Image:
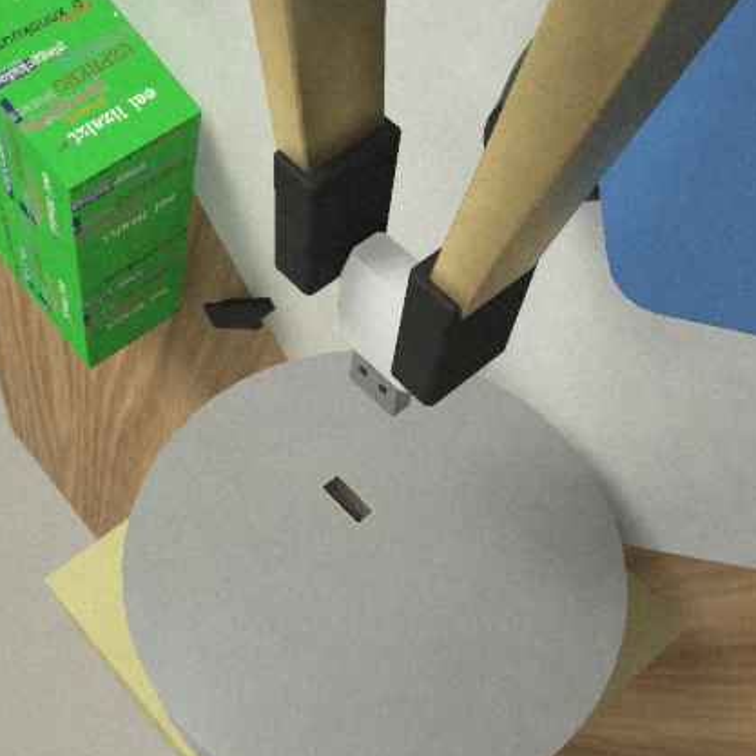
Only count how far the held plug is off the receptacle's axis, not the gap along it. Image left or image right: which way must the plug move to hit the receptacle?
Image left

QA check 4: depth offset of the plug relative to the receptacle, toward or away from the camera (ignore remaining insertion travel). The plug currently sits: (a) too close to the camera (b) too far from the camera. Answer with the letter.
b

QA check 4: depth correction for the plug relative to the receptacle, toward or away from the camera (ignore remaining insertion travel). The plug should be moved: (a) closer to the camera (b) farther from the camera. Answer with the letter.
a

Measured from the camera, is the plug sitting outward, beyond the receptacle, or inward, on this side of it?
Outward
